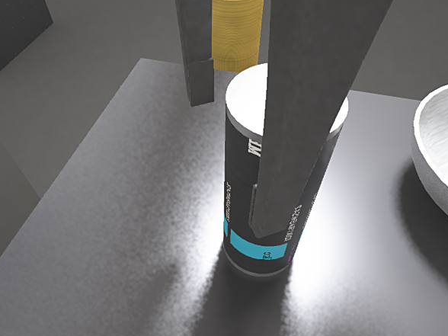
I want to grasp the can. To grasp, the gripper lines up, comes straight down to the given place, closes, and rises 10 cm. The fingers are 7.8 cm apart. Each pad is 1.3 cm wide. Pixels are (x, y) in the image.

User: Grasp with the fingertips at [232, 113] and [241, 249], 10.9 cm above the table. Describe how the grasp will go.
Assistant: A finger hits the can on the way in.
